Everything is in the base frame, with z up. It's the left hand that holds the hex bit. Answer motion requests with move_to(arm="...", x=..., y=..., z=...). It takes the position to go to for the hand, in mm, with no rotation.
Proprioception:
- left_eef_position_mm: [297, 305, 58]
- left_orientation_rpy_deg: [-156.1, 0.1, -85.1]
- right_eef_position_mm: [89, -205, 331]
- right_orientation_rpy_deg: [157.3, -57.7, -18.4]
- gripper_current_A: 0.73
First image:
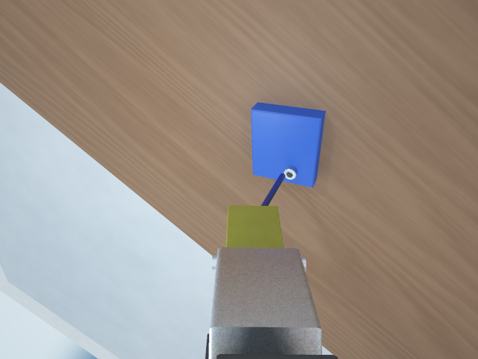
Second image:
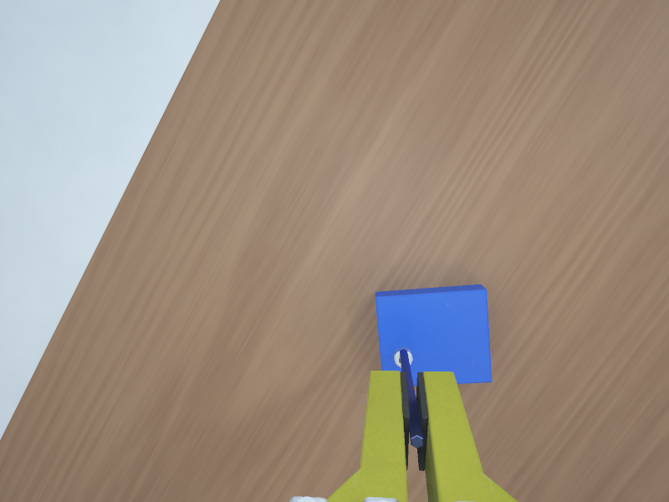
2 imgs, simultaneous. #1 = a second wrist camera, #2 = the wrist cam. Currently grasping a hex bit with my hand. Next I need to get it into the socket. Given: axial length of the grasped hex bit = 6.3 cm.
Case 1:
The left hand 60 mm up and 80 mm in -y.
move_to(arm="left", x=297, y=225, z=118)
